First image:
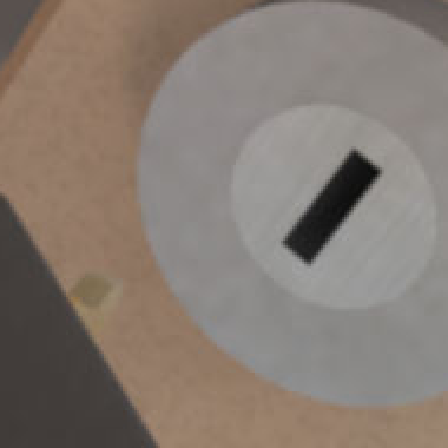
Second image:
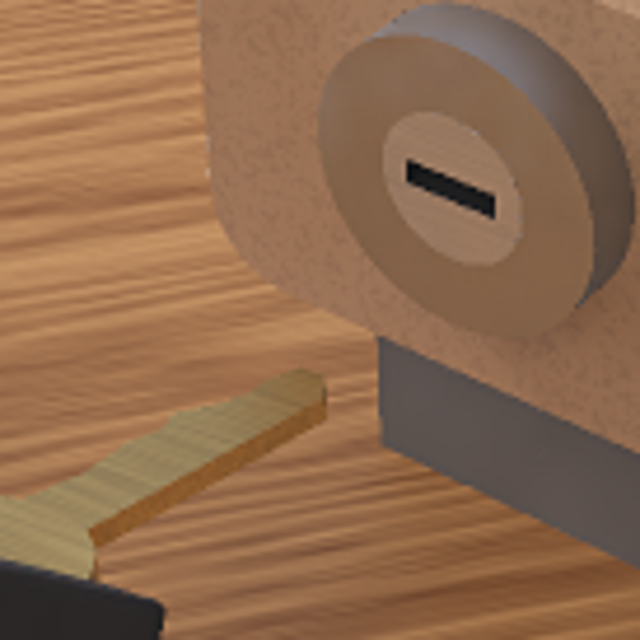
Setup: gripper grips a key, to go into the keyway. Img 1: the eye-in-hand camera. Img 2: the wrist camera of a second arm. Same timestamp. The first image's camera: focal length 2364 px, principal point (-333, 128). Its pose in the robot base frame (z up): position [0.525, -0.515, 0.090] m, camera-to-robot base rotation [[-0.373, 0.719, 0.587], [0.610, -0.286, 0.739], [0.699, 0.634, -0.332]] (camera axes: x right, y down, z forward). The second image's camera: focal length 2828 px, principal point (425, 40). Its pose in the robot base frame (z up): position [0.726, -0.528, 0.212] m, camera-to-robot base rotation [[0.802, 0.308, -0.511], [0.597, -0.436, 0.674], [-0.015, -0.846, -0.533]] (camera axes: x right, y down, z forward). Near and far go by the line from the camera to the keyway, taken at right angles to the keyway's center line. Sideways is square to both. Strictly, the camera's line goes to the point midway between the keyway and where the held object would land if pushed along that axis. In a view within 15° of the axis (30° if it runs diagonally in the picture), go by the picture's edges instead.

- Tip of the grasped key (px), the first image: (103, 294)
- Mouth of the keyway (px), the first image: (331, 207)
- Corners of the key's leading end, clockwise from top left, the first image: (96, 270), (124, 283), (110, 318), (83, 305)
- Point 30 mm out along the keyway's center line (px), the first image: (128, 364)
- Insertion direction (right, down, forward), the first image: [0.61, -0.29, 0.74]
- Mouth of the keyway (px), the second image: (451, 189)
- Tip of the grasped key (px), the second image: (314, 381)
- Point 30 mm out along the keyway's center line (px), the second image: (225, 369)
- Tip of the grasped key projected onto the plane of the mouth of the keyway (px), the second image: (476, 247)
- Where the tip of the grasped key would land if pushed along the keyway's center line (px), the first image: (254, 187)
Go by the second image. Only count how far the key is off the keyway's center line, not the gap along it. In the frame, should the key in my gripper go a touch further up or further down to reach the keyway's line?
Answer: up
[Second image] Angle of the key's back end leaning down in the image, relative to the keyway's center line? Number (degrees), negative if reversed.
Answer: -8.8
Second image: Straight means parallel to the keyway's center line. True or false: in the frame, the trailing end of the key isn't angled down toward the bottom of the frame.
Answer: True
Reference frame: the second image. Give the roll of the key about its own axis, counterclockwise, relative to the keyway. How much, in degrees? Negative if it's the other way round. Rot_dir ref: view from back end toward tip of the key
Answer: +13.4
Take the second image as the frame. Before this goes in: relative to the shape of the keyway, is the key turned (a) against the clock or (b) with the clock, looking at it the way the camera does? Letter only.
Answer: a
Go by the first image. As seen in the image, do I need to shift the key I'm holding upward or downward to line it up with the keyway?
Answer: downward
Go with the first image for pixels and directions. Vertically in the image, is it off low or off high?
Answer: High
